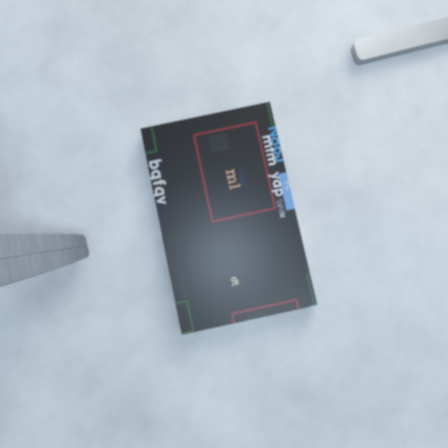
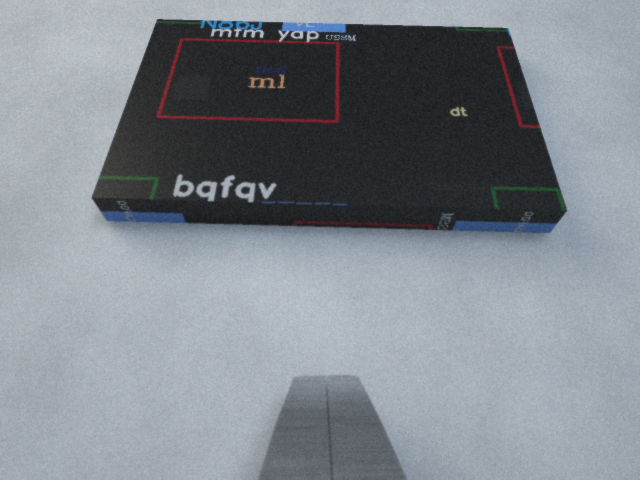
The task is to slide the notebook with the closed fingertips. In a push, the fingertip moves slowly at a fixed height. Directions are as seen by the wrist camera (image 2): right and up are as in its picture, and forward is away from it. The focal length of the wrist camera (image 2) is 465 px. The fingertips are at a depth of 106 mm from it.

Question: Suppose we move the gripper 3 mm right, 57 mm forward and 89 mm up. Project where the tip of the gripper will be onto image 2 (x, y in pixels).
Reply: [331, 80]

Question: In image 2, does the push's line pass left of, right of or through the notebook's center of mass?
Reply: Through it

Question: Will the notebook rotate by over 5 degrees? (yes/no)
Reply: no

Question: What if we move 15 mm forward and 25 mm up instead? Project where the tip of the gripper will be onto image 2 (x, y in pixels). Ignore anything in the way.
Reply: [325, 271]
